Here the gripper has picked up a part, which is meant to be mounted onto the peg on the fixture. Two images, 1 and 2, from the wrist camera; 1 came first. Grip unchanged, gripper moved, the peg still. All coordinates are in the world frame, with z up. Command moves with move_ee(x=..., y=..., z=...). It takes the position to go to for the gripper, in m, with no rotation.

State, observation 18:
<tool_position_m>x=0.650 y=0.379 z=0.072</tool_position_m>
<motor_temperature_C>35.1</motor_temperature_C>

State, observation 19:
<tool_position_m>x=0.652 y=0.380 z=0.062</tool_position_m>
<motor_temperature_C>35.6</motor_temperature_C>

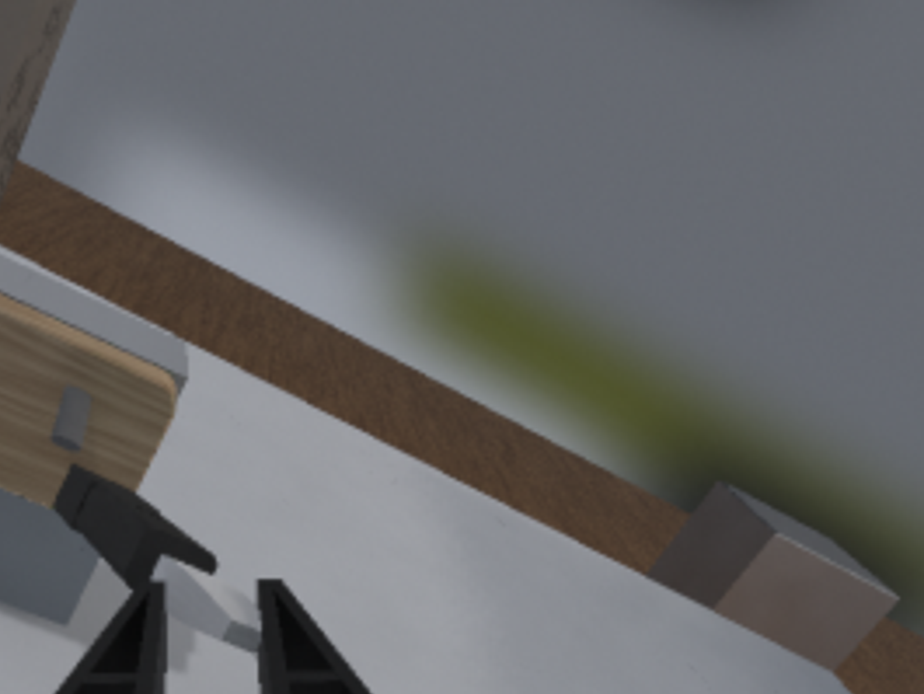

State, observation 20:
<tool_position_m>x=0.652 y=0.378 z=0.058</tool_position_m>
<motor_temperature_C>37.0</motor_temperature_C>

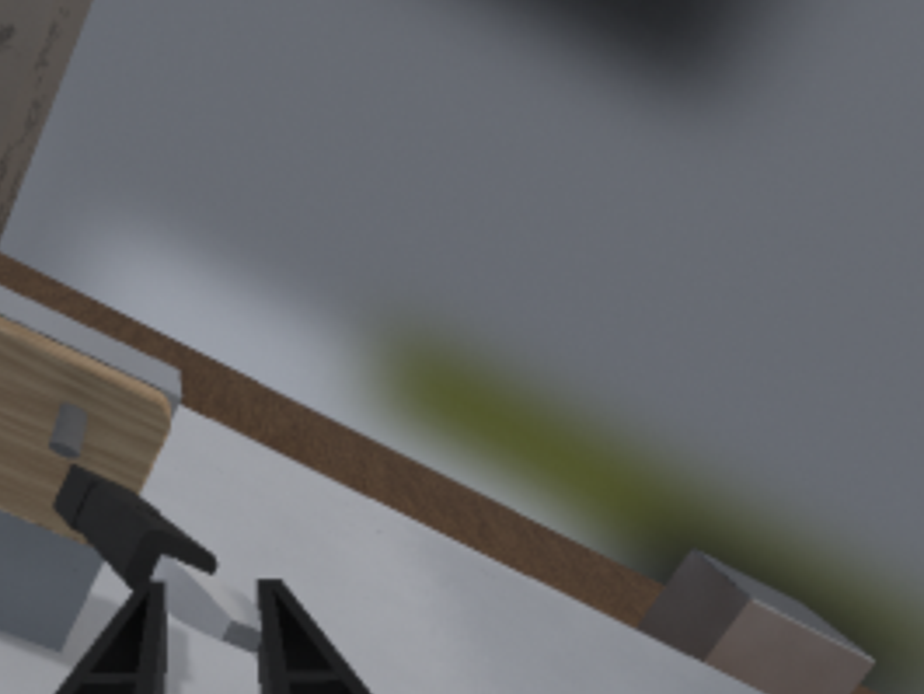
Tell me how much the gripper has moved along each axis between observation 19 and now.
x=0.000 y=-0.002 z=-0.004
